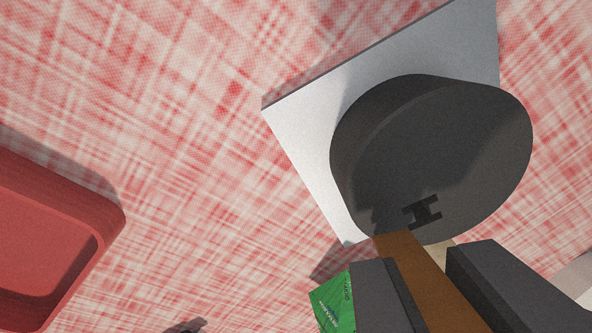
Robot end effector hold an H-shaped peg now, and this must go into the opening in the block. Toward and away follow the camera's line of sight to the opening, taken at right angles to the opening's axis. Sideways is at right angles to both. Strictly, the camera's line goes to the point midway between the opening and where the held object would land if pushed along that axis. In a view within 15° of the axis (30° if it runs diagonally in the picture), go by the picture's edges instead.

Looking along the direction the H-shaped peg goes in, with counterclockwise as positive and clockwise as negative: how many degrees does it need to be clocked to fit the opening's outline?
15°
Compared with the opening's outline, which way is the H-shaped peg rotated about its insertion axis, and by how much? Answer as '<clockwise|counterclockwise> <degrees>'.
clockwise 15
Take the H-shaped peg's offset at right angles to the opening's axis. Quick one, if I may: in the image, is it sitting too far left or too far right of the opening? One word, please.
left
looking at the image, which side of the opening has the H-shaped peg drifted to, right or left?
left
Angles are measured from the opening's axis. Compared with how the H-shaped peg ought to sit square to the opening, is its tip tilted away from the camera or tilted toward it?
Away from the camera
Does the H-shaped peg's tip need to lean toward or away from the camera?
It needs to lean toward the camera.
